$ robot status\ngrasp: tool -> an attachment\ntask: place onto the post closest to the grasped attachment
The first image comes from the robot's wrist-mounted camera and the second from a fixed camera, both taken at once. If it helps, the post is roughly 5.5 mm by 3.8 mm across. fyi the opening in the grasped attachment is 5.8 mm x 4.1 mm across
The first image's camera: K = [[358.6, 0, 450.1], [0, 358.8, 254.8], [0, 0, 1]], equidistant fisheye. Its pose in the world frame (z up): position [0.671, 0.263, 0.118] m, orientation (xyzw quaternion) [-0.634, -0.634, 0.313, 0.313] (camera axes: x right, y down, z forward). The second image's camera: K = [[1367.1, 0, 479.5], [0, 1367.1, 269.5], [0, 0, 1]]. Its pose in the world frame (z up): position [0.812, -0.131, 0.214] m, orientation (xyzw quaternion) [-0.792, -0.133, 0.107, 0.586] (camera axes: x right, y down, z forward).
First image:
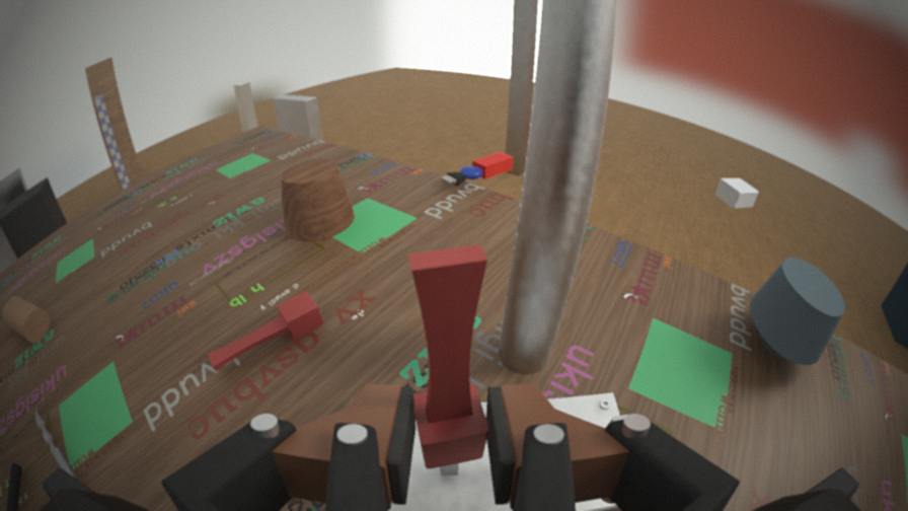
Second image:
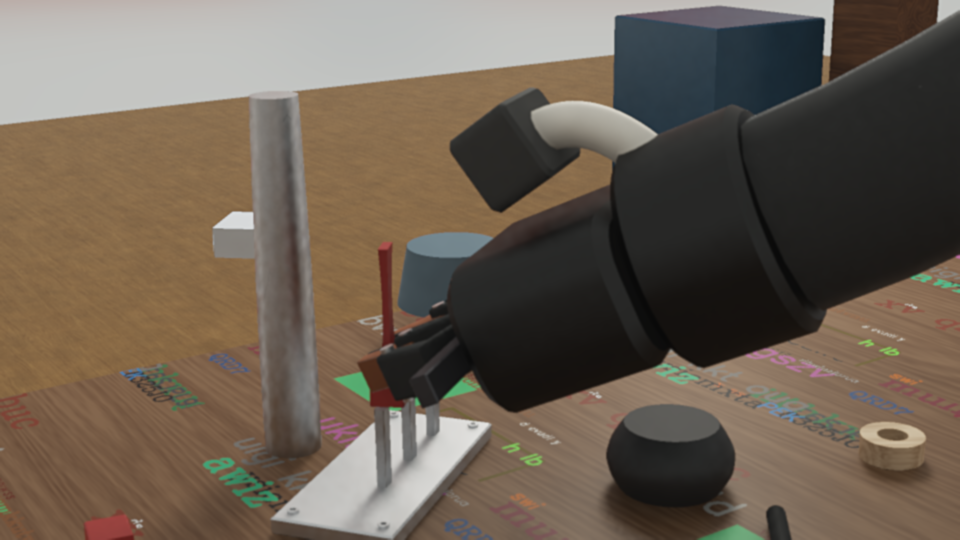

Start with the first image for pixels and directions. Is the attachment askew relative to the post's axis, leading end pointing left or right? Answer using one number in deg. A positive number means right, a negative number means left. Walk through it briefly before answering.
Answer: Leading end at (449, 442)
50 mm back along its center line: (447, 284)
If it were straight, that would be at (448, 284)
The difference has a component of 0.9 px left
At about 7.9 px/mm, that's 0.9 / 7.9 = 0.1 mm
Its top leans asin(0.1 / 50) = 0° that way
Answer: 0
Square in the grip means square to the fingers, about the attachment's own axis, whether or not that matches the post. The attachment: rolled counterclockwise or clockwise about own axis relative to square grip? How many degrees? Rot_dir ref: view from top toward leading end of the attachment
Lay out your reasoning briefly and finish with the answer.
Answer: Across its leading end, its midline runs from (420, 447) to (477, 436)
Square in the fingers, that would run from (420, 441) to (478, 441)
So it's rolled about 12° counterclockwise
Answer: counterclockwise, 12°
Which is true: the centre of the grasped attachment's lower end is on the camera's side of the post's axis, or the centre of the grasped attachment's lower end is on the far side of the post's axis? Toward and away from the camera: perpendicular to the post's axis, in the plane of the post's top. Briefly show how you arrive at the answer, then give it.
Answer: The first image: leading end at (449, 442), post at (448, 434)
The second image: leading end at (390, 400), post at (381, 407)
Let g be the gap along the axis, d the offset away from the first image's camera, and s the offset to the right in the first image
s ≈ 0.2 mm
In the first image it looks -1.8 mm out along the axis: 0.41 g + 0.91 d = -1.8
In the second image it looks 2.4 mm out along the axis: 0.92 g + 0.15 d + 0.35 s = 2.4
Solving: g = 3.1 mm, d = -3.4 mm
Answer: camera's side
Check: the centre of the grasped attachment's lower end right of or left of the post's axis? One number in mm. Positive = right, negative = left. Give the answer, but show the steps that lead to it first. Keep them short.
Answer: Leading end at (449, 442), post at (448, 434)
Gap along the axis ≈ 3.1 mm
Pushed straight on, it lands at (449, 446)
Its miss has a component of 0.7 px right
Scale that way ≈ 4.14 px/mm
Offset = 0.7 / 4.14 = 0.2 mm
Answer: +0.2
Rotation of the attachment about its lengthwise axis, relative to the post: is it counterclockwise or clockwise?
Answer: counterclockwise
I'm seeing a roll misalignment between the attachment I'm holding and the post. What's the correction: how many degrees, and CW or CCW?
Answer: 12° CW
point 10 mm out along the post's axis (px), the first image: (448, 417)
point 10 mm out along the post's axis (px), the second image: (380, 380)
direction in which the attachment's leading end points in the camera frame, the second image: [0.01, 0.96, 0.29]
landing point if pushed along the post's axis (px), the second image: (390, 408)
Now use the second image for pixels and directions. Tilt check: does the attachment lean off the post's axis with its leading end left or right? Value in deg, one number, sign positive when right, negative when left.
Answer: 0
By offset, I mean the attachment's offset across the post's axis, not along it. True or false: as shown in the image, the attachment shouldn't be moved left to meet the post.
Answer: False
